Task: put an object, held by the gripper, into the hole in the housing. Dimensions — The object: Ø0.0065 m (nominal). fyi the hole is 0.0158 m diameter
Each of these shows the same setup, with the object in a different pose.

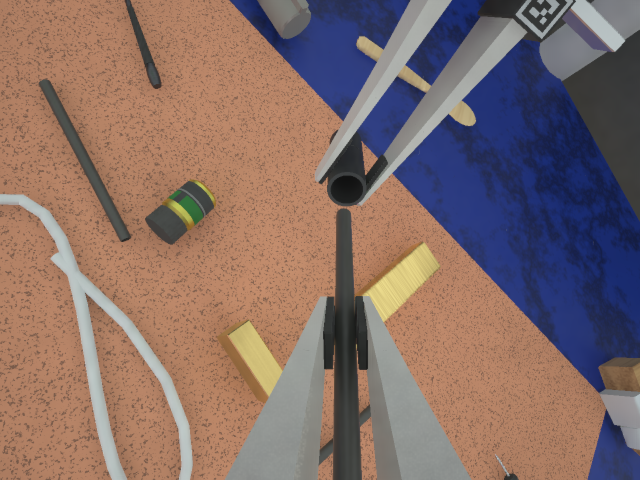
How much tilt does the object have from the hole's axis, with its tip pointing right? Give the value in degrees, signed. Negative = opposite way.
0

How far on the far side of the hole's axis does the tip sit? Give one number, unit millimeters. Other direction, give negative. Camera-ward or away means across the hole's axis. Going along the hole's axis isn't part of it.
-0.6

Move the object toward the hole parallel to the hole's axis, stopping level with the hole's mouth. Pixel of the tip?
(343, 188)

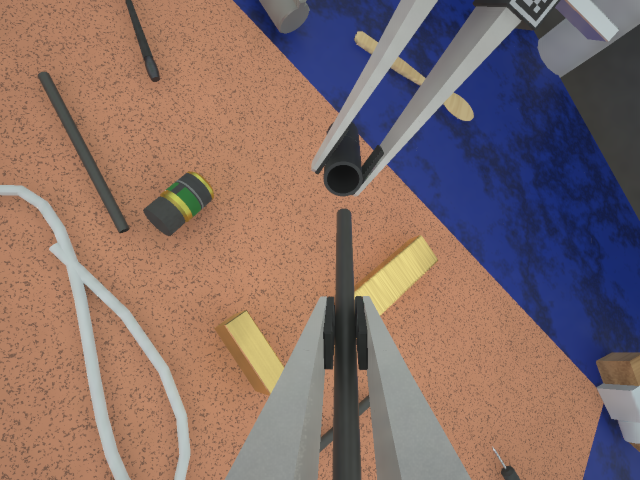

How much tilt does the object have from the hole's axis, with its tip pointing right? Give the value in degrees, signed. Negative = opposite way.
0

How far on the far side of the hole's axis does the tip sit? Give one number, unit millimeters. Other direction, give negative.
2.8

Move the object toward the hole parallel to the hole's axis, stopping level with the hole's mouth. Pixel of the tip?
(343, 184)

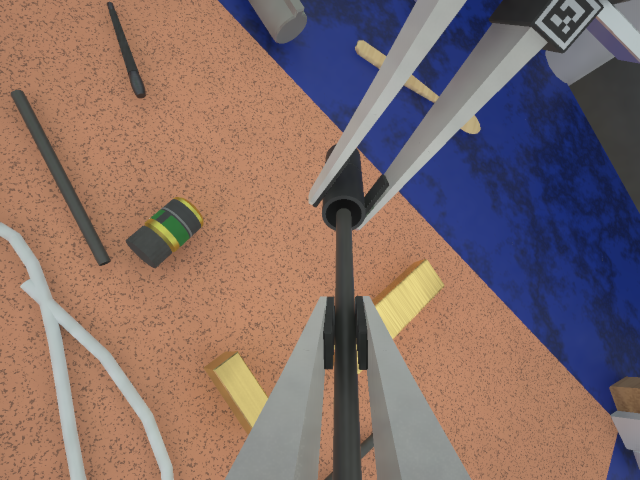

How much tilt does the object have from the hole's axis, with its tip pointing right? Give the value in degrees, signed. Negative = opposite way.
0

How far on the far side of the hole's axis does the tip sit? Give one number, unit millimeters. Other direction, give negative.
0.0

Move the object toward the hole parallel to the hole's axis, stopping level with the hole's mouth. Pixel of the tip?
(343, 214)

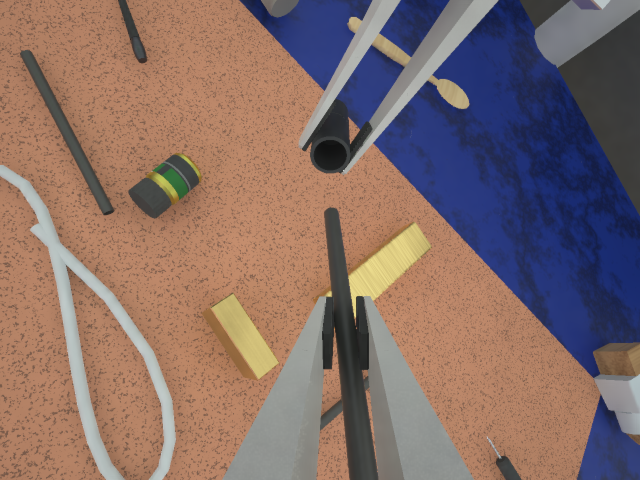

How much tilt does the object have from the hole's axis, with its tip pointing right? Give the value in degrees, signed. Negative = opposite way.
-5

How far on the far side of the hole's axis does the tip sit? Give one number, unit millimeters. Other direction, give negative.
13.8

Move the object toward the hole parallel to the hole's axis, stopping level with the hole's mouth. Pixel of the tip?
(332, 181)

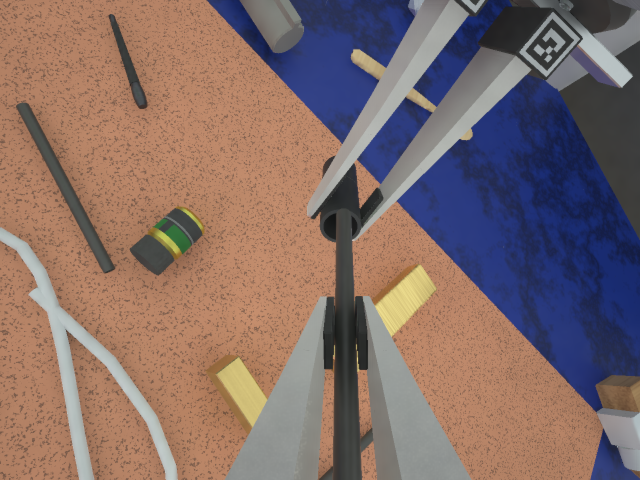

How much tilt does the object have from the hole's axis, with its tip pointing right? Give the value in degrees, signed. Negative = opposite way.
1

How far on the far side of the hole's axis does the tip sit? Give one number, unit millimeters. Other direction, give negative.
-9.4

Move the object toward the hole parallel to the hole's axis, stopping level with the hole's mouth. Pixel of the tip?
(343, 209)

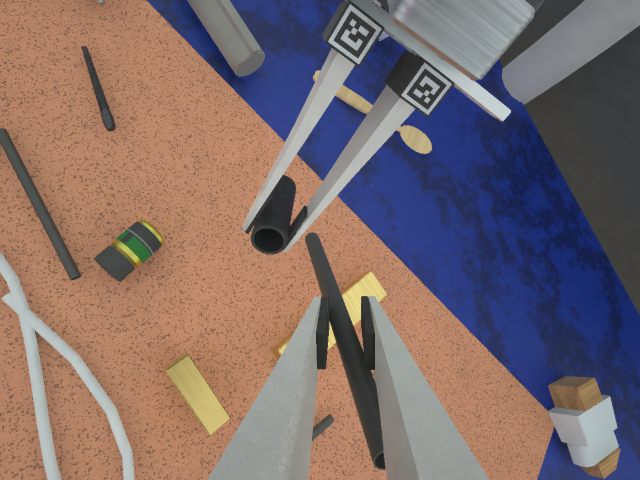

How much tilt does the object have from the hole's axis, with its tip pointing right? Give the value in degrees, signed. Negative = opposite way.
-9

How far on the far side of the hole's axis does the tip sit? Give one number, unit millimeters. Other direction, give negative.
-22.1

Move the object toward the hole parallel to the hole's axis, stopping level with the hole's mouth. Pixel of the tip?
(314, 212)
